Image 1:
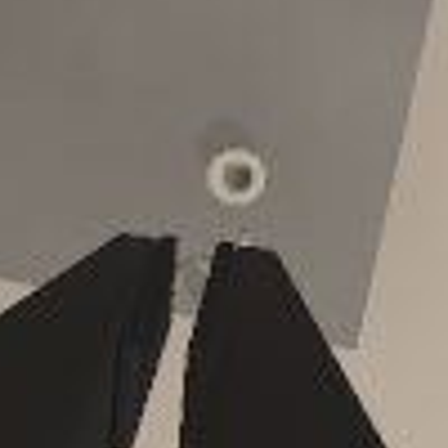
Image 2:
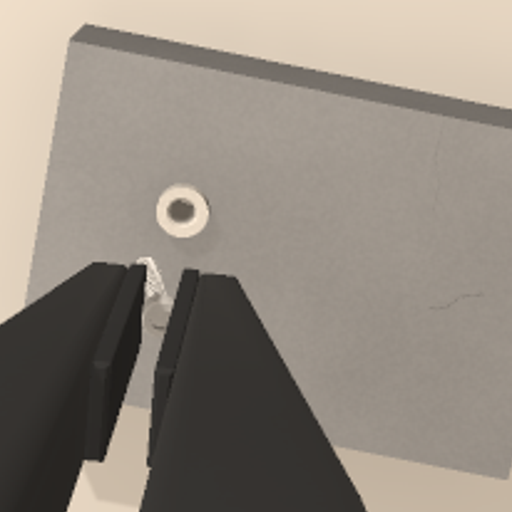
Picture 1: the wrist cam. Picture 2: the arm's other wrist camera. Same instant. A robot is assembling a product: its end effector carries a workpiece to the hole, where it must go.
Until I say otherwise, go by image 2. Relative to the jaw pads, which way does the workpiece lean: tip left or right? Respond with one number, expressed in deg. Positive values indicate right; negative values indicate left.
-13
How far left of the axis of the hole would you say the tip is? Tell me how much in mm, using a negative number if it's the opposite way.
+2
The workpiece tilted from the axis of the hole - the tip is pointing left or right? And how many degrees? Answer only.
12 deg left
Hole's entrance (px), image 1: [236, 177]
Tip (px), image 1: [239, 238]
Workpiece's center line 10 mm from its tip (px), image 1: [211, 263]
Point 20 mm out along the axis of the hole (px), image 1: [222, 225]
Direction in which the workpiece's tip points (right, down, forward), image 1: [0.25, -0.19, 0.95]
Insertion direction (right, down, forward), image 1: [0.03, -0.22, 0.97]
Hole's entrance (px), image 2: [182, 212]
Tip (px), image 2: [146, 267]
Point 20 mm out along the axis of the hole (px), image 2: [167, 259]
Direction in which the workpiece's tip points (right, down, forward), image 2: [-0.18, -0.27, 0.95]
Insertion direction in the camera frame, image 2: [0.04, -0.24, 0.97]
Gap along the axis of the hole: 24 mm
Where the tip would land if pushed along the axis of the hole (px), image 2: [166, 210]
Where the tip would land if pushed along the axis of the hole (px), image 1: [254, 179]
